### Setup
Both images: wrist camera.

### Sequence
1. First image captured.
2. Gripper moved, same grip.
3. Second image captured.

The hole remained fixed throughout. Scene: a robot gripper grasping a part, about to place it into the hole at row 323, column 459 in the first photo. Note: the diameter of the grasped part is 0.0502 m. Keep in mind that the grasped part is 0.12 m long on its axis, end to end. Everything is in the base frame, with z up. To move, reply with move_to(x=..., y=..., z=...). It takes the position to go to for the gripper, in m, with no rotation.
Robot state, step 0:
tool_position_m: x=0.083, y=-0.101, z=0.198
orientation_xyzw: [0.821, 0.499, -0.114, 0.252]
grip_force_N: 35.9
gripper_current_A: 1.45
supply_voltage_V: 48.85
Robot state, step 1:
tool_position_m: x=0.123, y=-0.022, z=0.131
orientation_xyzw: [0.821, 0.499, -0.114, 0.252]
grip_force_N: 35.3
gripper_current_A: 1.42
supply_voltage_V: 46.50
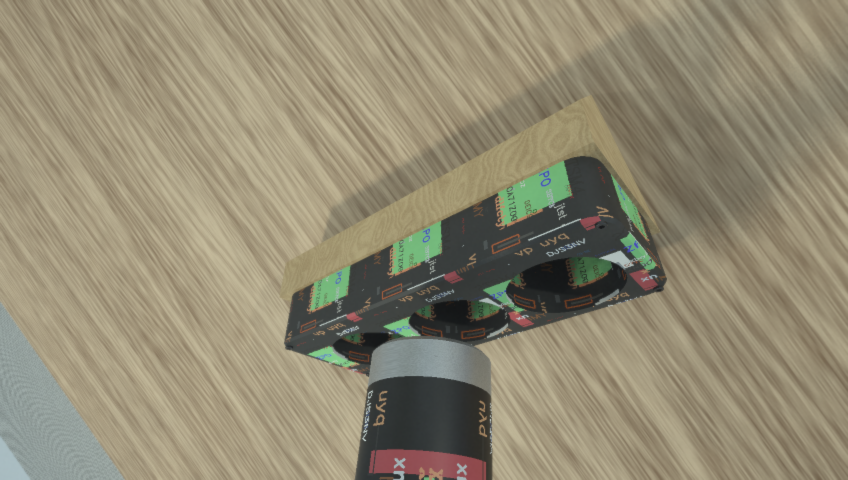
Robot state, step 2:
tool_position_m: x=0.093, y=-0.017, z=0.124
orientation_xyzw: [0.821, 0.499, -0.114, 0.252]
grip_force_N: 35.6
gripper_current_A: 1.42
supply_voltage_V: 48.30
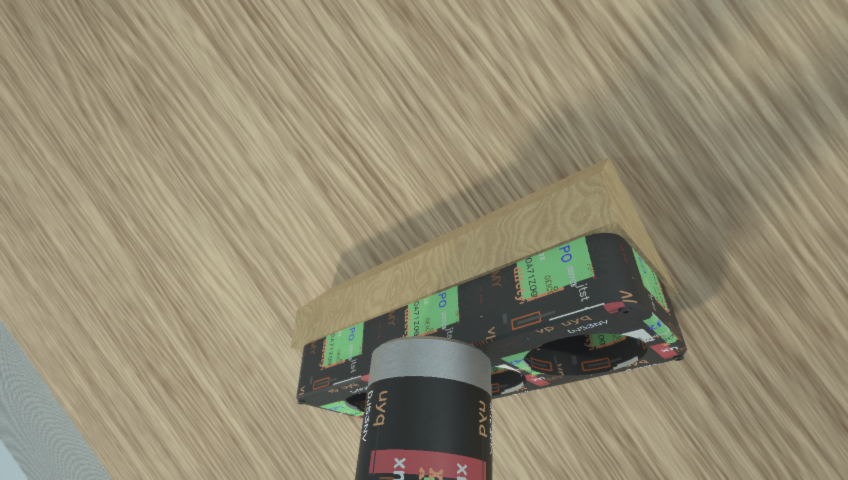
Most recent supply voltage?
48.30 V
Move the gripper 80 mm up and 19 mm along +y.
move_to(x=0.093, y=0.002, z=0.204)
